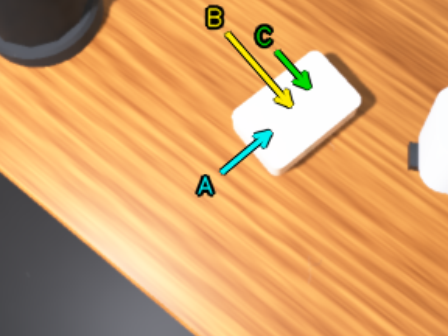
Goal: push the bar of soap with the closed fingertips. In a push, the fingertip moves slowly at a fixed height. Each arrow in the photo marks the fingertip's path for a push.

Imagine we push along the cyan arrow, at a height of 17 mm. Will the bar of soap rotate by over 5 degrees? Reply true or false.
false
